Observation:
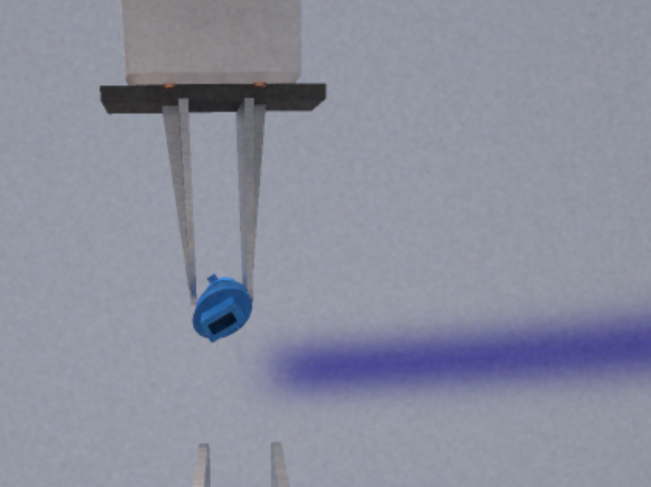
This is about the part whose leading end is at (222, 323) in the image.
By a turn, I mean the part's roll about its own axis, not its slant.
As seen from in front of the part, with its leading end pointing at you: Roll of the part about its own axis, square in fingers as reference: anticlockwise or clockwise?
Anticlockwise
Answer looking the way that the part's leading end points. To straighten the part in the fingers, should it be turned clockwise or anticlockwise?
Anticlockwise
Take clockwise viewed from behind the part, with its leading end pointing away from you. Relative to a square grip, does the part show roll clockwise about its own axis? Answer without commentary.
Yes
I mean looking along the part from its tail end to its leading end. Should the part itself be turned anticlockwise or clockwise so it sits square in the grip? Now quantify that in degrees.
Anticlockwise, 29°
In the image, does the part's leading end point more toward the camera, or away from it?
Toward
